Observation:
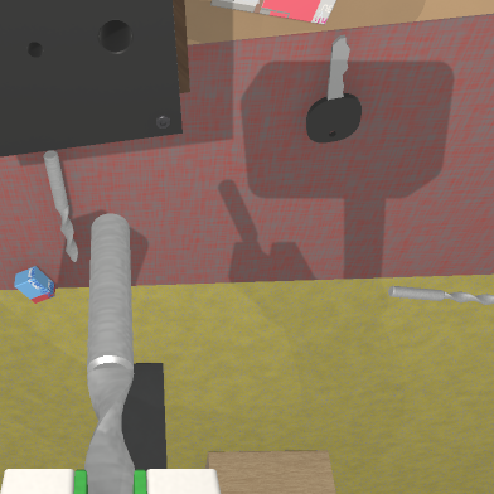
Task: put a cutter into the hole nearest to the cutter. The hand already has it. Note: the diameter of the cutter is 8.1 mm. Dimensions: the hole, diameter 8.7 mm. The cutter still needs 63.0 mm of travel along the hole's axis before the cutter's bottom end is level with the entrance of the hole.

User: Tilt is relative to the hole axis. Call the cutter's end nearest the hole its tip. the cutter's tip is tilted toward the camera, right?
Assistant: no
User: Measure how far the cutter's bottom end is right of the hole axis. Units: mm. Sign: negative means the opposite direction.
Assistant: -0.5
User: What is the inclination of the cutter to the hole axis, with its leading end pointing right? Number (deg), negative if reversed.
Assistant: -1
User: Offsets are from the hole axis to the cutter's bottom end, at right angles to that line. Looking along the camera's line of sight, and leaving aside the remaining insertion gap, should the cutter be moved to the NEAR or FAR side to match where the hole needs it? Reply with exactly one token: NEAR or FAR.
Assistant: NEAR
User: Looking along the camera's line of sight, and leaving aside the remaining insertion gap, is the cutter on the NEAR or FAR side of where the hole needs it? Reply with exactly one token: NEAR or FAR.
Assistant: FAR
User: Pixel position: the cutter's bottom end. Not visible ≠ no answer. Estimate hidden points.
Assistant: [110, 226]
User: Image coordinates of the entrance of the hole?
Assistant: [115, 37]
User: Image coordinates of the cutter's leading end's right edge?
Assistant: [125, 226]
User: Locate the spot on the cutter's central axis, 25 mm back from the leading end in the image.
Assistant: [110, 311]
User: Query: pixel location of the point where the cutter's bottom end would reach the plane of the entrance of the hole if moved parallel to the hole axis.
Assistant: [113, 51]
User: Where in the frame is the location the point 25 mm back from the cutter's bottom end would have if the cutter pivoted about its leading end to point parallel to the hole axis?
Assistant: [108, 323]
